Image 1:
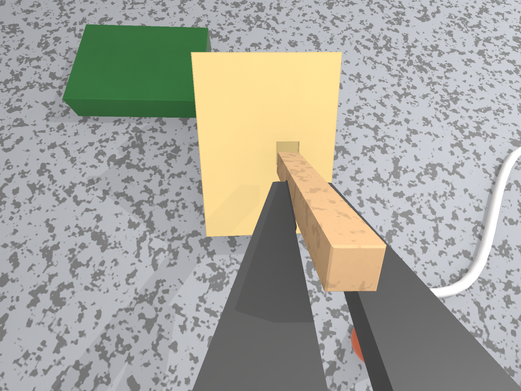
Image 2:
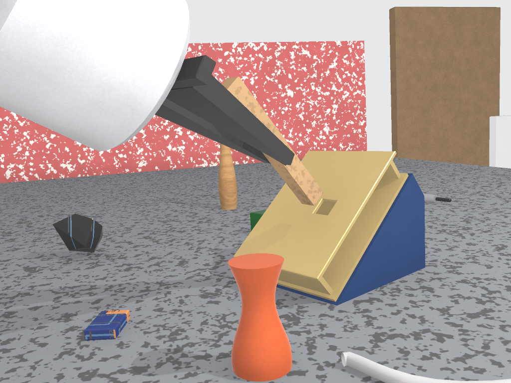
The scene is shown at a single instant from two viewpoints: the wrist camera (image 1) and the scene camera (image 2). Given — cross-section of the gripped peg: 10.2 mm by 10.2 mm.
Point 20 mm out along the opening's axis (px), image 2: (309, 183)
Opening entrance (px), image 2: (324, 206)
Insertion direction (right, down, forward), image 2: [0.53, 0.67, 0.52]
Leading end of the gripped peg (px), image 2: (313, 198)
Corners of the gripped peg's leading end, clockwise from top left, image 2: (311, 191), (322, 193), (314, 205), (303, 203)
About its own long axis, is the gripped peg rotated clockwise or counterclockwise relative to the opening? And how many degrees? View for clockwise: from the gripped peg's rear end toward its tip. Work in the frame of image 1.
Clockwise, 2.5 degrees
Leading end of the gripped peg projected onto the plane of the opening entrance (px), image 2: (320, 209)
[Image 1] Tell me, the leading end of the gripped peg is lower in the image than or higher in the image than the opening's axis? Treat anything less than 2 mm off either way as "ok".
Lower
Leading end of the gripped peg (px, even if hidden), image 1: (287, 162)
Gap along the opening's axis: 9.9 mm
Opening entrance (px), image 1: (287, 153)
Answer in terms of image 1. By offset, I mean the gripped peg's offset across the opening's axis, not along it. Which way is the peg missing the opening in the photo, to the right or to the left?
It's missing it to the left.
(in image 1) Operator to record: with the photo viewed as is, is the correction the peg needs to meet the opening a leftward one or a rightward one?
Rightward
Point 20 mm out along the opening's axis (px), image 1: (294, 160)
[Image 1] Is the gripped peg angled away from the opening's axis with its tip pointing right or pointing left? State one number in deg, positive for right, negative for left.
0.5
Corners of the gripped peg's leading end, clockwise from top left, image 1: (278, 152), (297, 153), (296, 171), (277, 171)
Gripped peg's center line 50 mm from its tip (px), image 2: (267, 137)
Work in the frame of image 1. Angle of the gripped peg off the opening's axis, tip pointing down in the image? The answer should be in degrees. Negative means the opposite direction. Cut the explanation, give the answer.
-1.4
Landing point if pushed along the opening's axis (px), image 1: (284, 158)
